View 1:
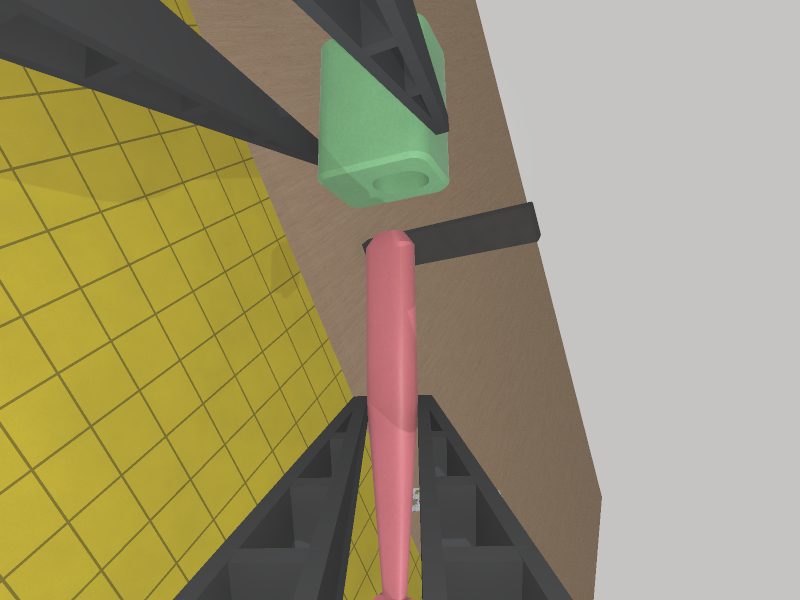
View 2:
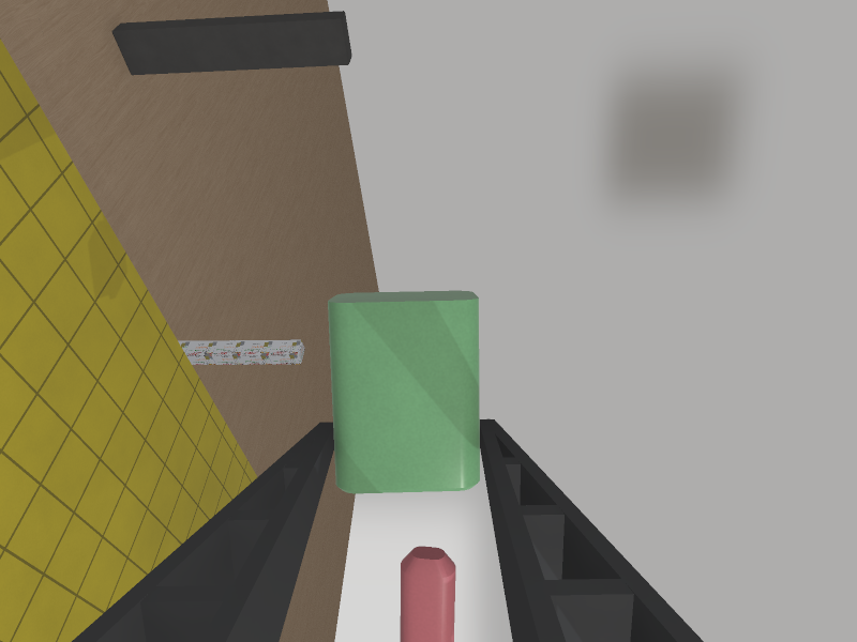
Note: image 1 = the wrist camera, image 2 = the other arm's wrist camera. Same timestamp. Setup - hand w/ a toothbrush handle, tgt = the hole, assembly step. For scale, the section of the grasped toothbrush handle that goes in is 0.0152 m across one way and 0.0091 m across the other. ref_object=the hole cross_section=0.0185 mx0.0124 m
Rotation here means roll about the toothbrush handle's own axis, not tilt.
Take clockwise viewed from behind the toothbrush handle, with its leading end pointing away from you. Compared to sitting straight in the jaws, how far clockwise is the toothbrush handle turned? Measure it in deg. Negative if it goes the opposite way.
-31
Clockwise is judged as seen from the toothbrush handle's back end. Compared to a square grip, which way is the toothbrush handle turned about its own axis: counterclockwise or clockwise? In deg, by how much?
counterclockwise, 31°
